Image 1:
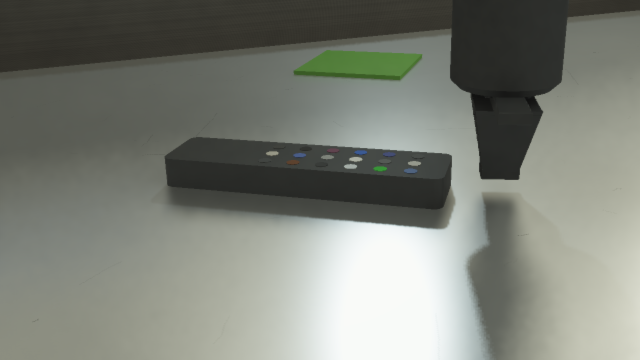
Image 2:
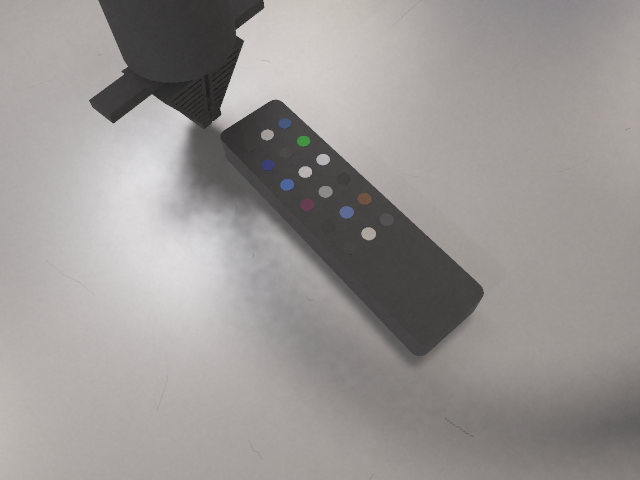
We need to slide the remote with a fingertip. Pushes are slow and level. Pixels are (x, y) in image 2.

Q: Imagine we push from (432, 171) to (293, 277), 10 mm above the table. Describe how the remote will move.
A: It slides, and turns clockwise by about 40° (seen from above).
